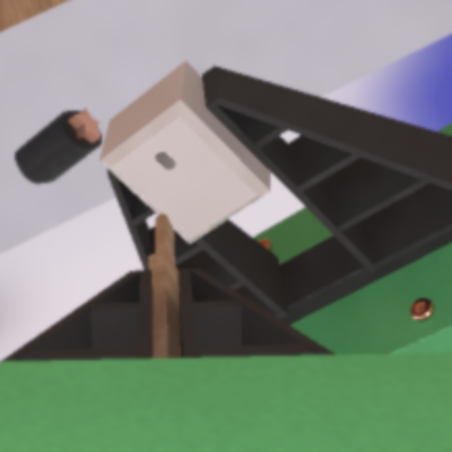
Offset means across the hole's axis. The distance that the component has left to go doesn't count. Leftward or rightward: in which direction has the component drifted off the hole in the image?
Rightward

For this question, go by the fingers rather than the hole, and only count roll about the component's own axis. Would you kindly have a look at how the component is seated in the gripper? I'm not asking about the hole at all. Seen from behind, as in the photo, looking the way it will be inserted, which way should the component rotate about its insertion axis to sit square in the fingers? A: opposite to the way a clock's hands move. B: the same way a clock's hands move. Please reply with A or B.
B

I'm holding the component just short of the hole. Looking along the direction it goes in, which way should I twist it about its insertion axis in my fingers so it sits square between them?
Clockwise

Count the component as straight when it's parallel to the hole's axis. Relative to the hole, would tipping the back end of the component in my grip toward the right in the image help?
No

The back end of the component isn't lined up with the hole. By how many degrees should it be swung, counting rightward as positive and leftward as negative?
-4°

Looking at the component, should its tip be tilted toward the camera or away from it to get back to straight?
toward

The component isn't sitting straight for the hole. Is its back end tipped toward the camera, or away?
Toward

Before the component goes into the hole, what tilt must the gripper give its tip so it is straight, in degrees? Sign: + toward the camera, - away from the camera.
+9°
